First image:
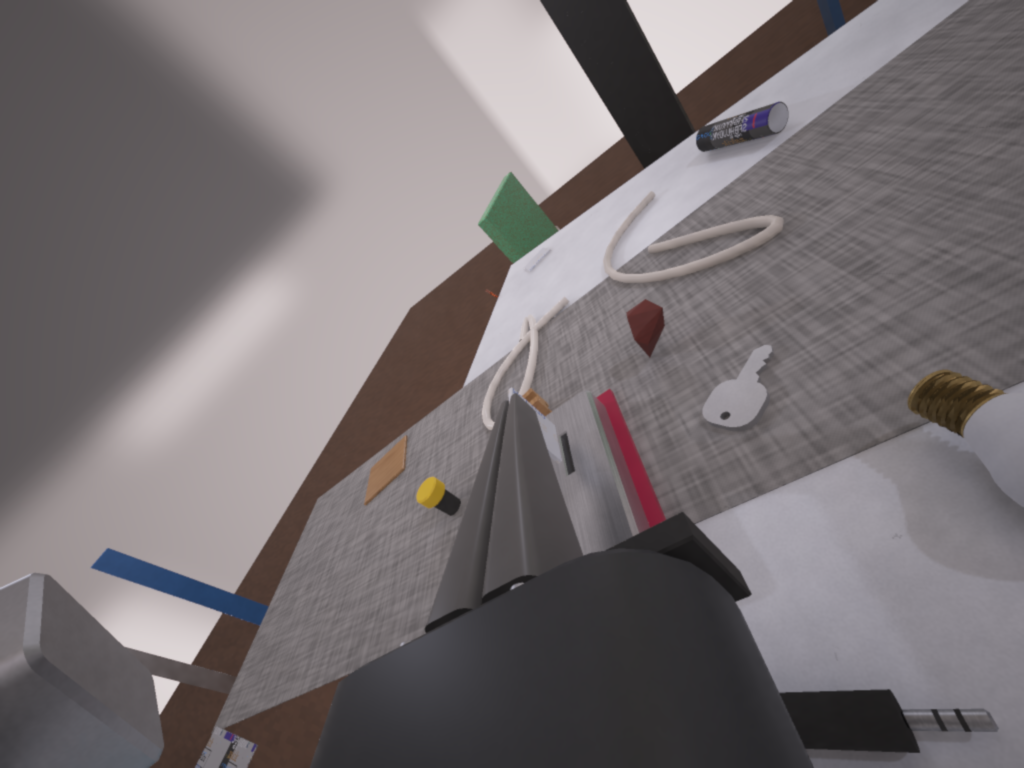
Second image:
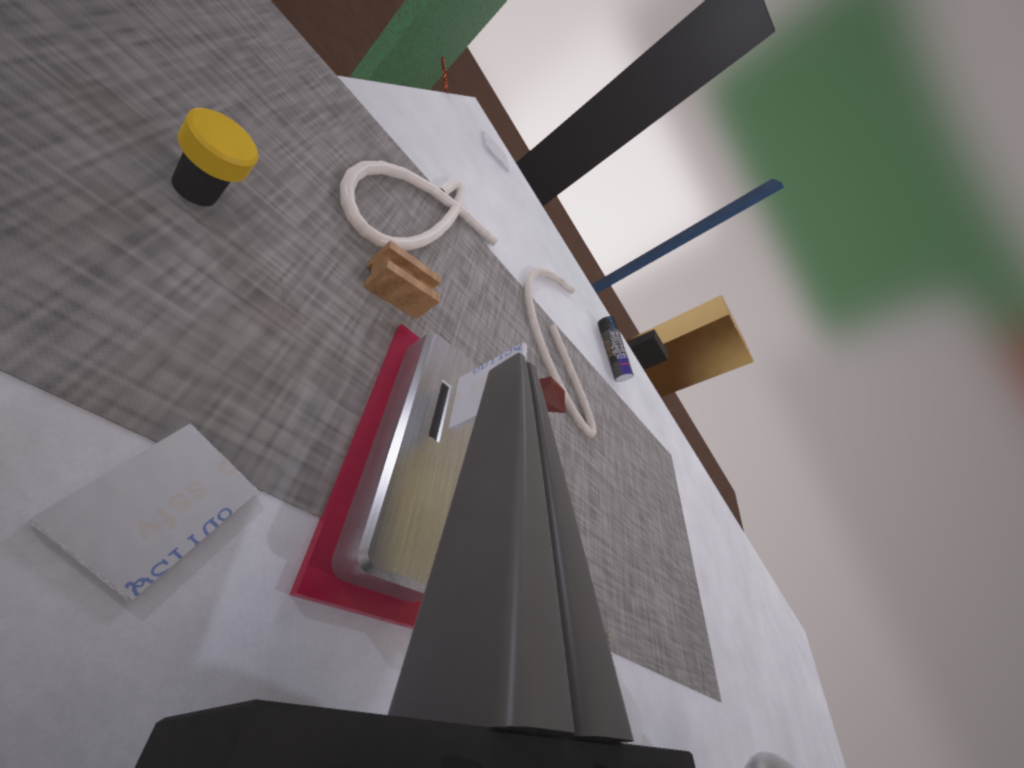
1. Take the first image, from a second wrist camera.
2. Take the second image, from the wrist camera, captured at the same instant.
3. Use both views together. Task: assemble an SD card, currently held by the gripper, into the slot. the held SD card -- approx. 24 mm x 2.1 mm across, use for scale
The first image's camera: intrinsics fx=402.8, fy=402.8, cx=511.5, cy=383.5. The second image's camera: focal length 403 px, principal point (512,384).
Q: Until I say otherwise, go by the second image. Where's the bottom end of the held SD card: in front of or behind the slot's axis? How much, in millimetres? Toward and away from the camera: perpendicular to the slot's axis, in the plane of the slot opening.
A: in front, 0.3 mm
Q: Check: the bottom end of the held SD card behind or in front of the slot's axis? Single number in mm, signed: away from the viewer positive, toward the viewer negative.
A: -0.3
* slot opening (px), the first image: (566,452)
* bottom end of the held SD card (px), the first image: (556,443)
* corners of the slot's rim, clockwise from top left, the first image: (559,435), (565,431), (574,470), (567,474)
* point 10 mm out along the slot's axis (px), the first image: (553,441)
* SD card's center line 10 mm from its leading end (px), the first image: (543,432)
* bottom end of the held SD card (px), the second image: (455,403)
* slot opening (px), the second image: (440,409)
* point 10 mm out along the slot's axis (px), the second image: (459,399)
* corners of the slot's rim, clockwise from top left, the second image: (443,381), (450,386), (437,440), (429,435)
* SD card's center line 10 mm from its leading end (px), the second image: (475,393)
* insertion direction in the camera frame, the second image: [-0.77, 0.38, 0.51]
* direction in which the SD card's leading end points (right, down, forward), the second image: [-0.77, 0.38, 0.51]
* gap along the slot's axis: 8.1 mm
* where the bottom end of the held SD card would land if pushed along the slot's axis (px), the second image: (441,411)
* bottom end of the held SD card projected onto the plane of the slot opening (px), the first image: (567,452)
